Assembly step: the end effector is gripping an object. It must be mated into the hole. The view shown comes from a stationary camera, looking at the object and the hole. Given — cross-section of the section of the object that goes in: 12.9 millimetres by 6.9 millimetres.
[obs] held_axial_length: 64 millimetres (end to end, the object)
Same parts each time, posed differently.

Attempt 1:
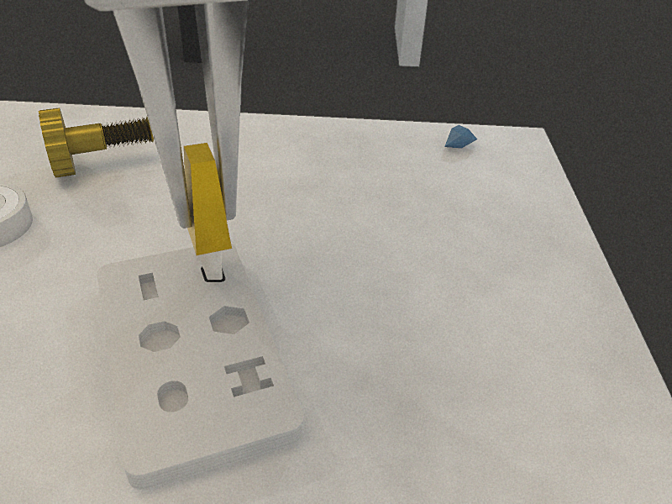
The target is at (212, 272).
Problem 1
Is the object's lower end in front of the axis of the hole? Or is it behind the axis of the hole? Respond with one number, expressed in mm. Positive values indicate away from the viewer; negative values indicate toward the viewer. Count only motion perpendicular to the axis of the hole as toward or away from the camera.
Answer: 0.0
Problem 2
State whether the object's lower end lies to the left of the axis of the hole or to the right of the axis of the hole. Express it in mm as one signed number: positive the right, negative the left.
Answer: 0.0
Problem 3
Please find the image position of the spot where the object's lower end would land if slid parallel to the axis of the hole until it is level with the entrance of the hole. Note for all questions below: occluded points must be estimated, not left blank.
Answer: (212, 272)

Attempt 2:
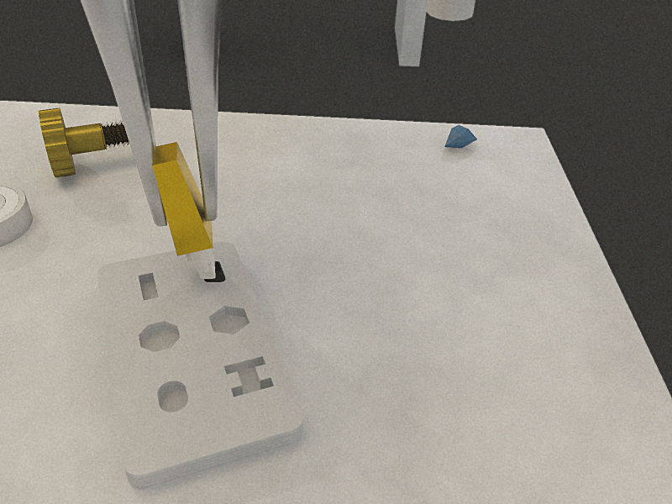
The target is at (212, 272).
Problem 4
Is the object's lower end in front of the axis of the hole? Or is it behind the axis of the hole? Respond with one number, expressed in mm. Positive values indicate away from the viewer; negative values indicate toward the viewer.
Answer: -0.8
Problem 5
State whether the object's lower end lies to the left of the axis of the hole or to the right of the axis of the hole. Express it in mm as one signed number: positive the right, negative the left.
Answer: -2.1
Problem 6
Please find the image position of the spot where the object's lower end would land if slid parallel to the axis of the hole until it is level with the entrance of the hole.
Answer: (208, 274)

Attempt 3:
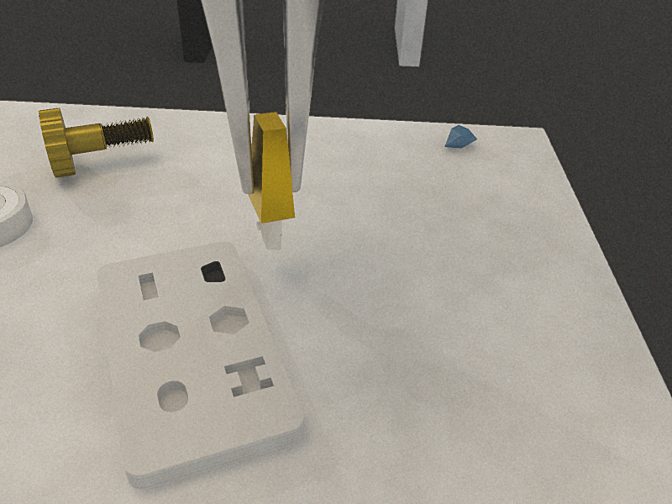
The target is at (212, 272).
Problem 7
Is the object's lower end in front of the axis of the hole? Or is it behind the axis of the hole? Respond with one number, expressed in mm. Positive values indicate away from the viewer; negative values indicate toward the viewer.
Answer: 8.8
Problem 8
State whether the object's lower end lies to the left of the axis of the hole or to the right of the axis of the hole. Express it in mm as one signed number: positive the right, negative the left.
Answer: 28.3
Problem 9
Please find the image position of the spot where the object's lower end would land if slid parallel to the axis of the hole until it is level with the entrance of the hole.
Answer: (271, 256)

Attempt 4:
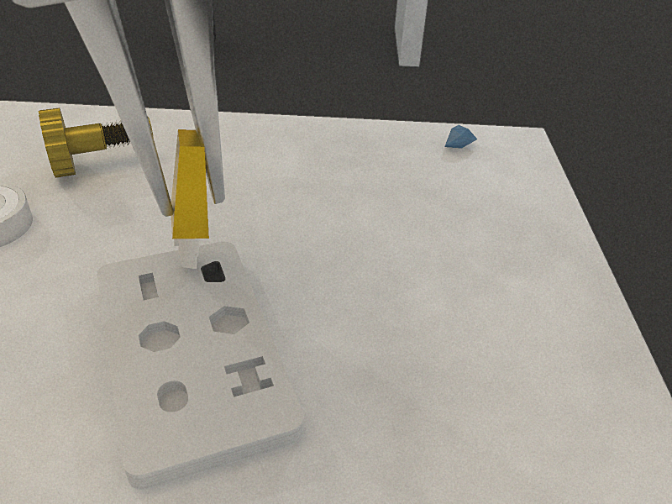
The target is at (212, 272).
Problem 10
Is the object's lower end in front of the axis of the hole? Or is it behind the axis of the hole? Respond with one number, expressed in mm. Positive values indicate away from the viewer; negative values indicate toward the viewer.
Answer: 6.8
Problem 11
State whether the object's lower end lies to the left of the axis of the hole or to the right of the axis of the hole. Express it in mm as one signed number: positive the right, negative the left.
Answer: -10.3
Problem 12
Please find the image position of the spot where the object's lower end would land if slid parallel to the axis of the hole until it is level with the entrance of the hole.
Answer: (189, 266)

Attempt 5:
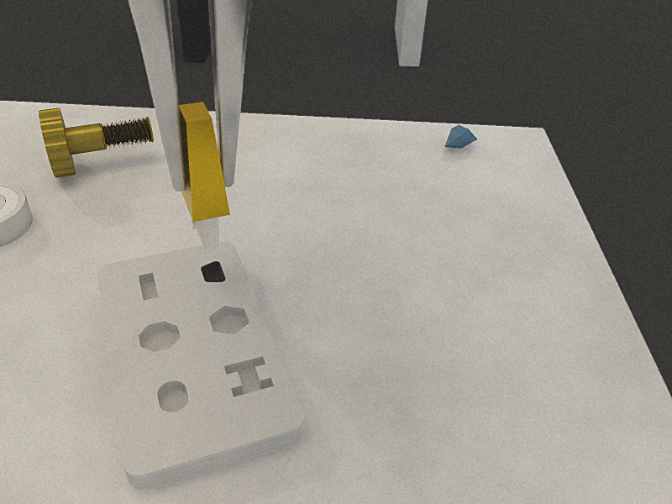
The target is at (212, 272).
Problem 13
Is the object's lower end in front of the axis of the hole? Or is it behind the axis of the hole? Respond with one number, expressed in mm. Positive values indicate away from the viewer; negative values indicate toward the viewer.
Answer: -0.4
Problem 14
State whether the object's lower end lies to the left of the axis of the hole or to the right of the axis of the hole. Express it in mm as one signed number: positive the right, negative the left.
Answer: 0.2
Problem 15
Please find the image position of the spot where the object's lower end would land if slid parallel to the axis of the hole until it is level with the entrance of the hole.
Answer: (213, 273)

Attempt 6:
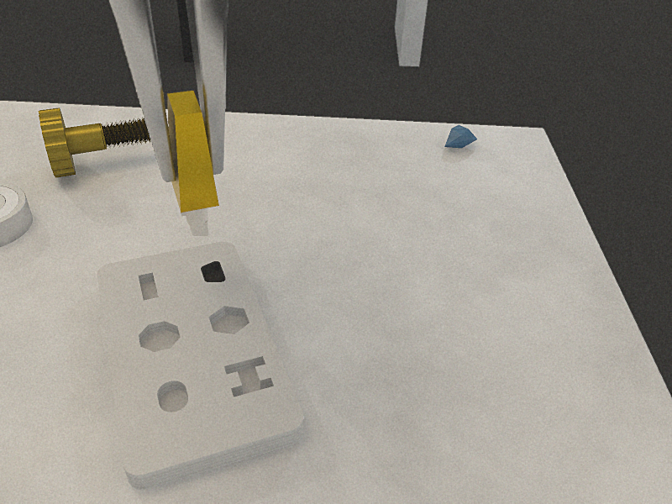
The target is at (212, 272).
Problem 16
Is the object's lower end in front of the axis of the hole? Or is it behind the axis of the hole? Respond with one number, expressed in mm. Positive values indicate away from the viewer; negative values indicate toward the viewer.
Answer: 1.1
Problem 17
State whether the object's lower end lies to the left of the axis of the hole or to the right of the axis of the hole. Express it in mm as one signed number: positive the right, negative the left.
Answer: -4.0
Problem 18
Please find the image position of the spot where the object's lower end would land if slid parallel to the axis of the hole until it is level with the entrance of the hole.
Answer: (203, 272)

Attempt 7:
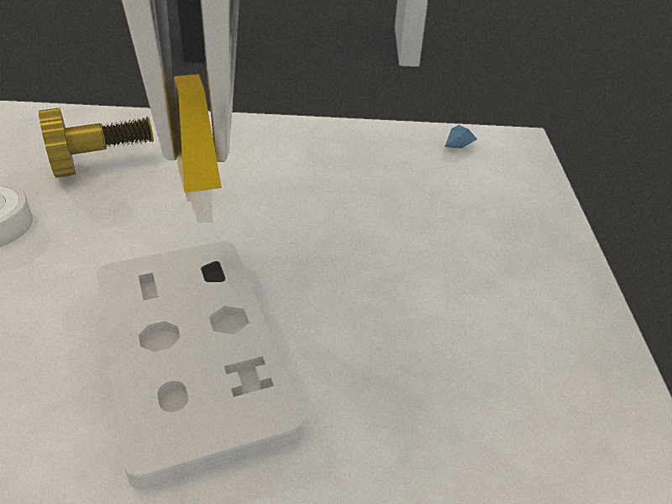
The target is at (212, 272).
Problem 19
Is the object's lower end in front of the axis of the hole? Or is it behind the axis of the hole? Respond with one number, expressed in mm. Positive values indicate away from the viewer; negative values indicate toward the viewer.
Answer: 10.8
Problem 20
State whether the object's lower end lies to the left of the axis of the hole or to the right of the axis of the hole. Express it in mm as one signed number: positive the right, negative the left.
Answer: -1.2
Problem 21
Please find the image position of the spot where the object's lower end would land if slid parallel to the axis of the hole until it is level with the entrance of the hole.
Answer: (208, 258)

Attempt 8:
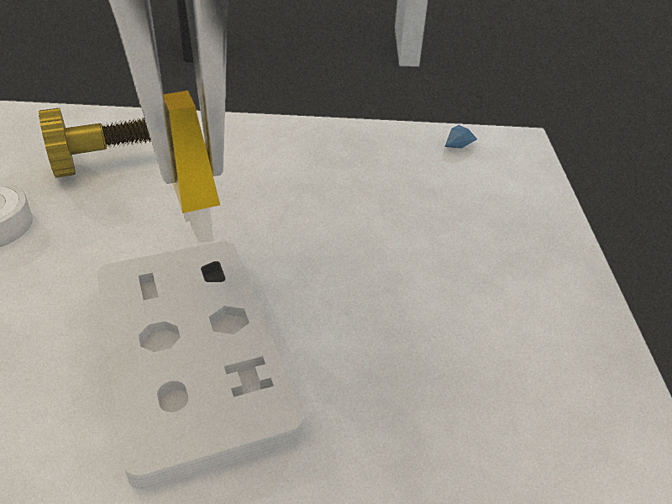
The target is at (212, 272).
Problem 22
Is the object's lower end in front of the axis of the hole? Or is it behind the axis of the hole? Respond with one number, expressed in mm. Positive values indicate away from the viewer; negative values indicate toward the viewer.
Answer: -1.1
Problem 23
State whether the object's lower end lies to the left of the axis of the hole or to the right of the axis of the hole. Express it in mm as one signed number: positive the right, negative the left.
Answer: -2.1
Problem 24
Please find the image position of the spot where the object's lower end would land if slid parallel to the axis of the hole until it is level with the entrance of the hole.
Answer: (208, 274)
